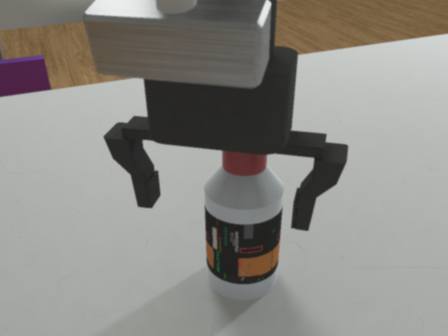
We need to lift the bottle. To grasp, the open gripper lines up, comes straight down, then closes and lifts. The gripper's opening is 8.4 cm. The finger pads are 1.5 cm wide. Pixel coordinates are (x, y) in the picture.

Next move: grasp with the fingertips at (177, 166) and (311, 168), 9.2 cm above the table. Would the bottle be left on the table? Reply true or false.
false
